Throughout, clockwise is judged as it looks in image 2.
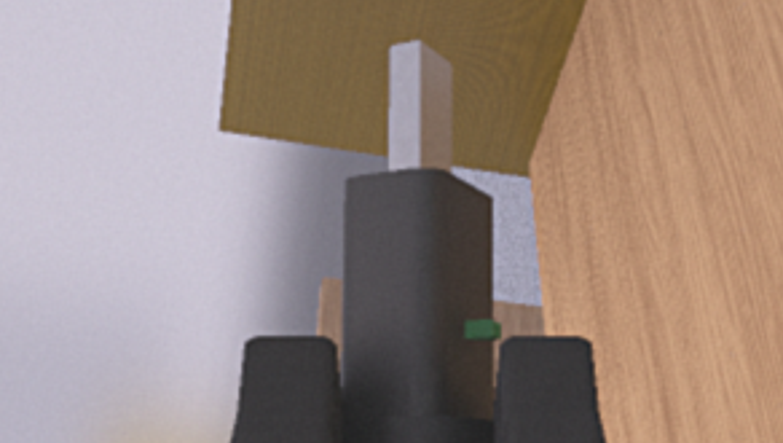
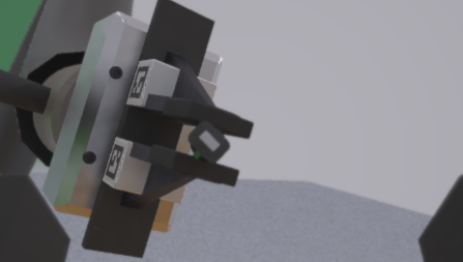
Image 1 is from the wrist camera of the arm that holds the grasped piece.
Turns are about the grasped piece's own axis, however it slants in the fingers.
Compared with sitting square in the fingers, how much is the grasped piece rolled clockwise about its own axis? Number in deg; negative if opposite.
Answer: 28
